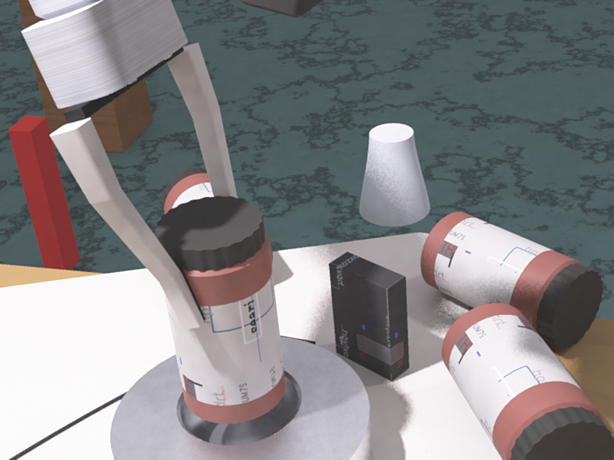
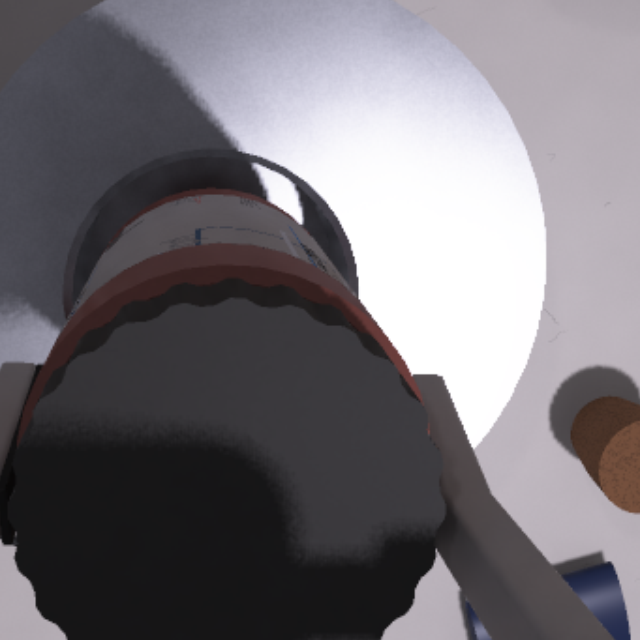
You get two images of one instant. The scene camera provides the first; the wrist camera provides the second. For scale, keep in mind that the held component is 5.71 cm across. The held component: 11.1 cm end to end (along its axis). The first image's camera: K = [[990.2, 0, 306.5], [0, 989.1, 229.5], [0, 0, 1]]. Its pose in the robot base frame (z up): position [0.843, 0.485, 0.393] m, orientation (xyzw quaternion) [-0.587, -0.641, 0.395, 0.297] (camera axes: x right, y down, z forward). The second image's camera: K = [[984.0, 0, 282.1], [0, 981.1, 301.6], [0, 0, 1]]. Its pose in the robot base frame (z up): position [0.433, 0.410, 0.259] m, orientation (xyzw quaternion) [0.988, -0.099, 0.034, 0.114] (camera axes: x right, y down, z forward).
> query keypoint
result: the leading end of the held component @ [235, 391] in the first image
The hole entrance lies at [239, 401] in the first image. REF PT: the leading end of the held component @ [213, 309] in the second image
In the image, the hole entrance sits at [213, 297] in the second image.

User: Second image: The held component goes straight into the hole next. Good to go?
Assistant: Yes. It's lined up and straight, so push it straight in.
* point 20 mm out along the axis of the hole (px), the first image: [234, 373]
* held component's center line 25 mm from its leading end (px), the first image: [230, 356]
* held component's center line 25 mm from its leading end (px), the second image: [215, 336]
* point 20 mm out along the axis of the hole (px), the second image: [214, 316]
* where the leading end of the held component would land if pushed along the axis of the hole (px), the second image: [212, 303]
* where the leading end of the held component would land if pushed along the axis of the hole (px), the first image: [236, 400]
